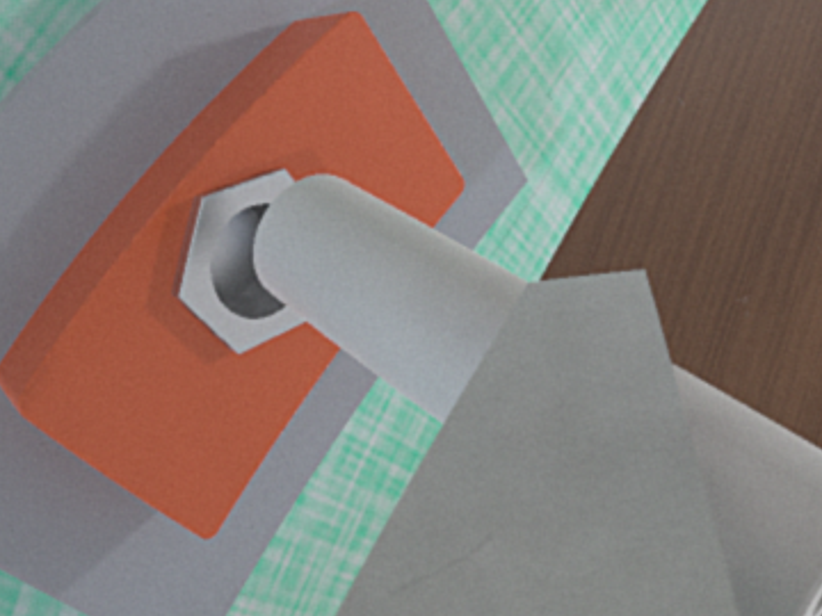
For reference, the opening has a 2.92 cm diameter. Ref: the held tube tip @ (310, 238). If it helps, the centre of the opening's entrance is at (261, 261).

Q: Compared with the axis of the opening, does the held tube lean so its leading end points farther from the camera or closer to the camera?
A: closer
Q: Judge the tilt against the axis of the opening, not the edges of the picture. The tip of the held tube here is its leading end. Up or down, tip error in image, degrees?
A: Up 12°
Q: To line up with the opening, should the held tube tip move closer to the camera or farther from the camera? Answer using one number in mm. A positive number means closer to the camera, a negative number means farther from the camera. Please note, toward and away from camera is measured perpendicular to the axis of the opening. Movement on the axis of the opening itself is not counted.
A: -11.6
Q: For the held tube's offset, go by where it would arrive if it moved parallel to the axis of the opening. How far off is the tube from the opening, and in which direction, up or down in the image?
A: 7.8 mm up
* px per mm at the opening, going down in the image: 4.0
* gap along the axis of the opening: 37.6 mm
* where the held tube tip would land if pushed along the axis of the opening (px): (231, 221)
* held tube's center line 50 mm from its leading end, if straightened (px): (471, 275)
